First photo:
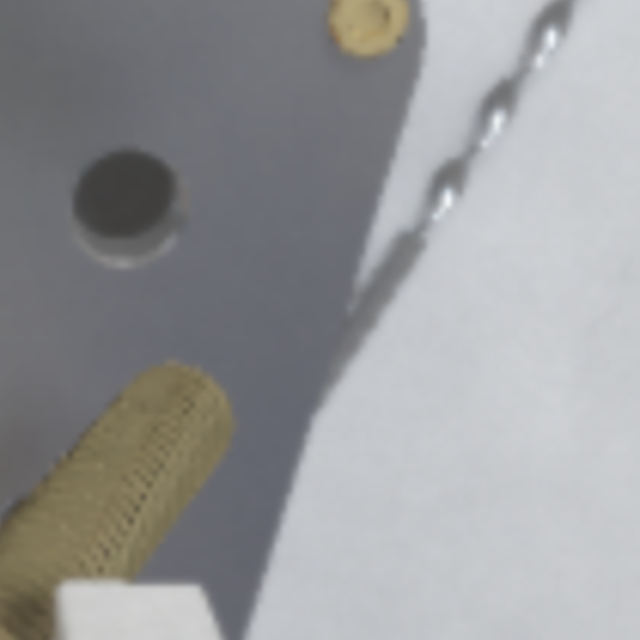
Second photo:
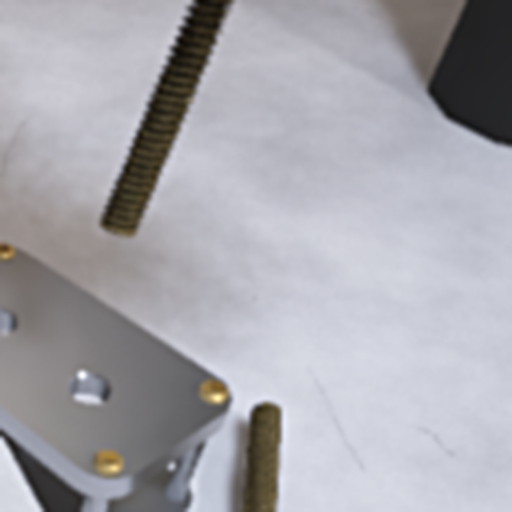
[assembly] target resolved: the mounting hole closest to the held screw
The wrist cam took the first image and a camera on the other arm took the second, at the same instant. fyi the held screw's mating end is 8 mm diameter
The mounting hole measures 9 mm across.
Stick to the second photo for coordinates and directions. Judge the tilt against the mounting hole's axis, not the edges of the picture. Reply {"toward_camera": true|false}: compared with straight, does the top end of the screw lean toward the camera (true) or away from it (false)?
{"toward_camera": false}

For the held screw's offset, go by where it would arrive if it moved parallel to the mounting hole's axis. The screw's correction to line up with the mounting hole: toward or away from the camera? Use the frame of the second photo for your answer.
Toward

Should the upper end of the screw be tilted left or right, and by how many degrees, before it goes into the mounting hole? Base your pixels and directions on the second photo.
Left, 10 degrees

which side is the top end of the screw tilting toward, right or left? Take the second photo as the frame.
right

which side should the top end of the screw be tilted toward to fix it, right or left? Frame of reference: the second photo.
left

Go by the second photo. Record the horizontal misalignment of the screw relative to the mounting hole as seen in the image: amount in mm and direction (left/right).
2 mm left

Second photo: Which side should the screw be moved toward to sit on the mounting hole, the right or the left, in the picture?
right

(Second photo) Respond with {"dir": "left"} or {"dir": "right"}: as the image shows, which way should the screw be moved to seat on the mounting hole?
{"dir": "right"}
